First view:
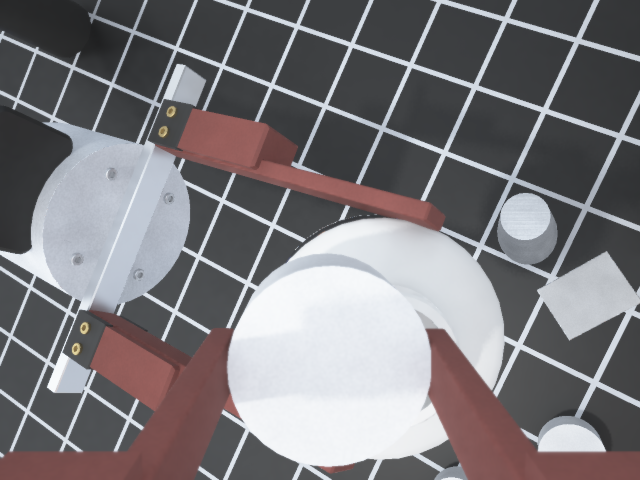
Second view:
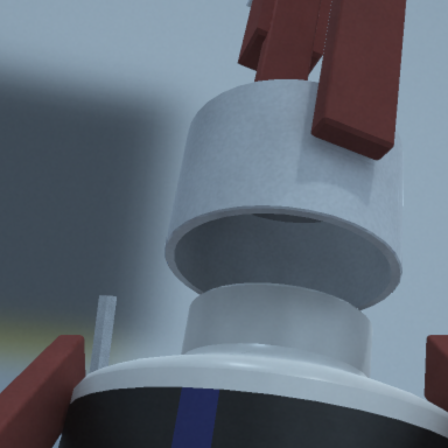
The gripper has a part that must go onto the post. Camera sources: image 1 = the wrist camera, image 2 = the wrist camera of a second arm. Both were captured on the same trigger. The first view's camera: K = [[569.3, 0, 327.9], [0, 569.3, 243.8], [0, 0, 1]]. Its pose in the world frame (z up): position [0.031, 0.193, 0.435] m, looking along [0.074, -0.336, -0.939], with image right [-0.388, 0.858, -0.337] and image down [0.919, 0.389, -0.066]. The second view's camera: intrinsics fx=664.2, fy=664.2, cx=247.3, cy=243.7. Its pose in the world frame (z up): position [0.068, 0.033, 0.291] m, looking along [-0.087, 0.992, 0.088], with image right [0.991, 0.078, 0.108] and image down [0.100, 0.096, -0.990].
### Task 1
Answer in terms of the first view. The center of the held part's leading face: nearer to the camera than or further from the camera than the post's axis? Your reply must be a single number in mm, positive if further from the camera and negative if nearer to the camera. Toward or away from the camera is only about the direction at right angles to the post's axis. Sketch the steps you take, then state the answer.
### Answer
The first view: leading end at [325, 336], post at [390, 362]
The second view: leading end at [281, 271], post at [280, 319]
Let g be the gap along the axis, d the offset away from the first view's camera, and s the offset to the right in the first view
s ≈ -14.8 mm
In the first view it looks -12.0 mm out along the axis: 0.31 g + 0.94 d + 0.15 s = -12.0
In the second view it looks 8.6 mm out along the axis: 0.93 g - 0.2 d - 0.3 s = 8.6
Solving: g = 2.1 mm, d = -11.1 mm
Answer: -11.1
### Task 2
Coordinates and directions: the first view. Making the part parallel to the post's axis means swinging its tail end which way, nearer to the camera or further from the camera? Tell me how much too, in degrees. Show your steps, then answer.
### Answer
If it were straight, the part would be seen about 14° from end-on
It's seen about 14° from end-on
Its tail end leans 14 - 14 = 0°
Answer: 0 degrees
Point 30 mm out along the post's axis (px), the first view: [408, 404]
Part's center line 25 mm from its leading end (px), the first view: [330, 366]
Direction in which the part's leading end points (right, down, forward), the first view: [-0.04, -0.09, 1.00]
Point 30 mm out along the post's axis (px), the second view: [294, 194]
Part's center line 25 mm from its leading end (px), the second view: [292, 159]
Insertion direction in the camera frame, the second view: [-0.13, 0.88, -0.45]
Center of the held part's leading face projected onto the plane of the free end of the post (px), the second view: [279, 282]
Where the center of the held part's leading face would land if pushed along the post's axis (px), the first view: [325, 334]
